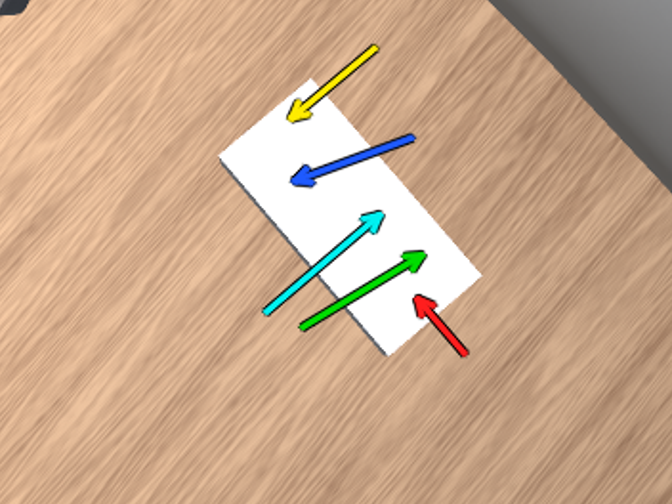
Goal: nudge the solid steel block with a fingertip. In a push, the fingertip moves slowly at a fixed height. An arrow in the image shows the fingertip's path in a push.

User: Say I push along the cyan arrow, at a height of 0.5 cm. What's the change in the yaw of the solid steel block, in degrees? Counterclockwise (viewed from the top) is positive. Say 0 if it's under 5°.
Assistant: 30
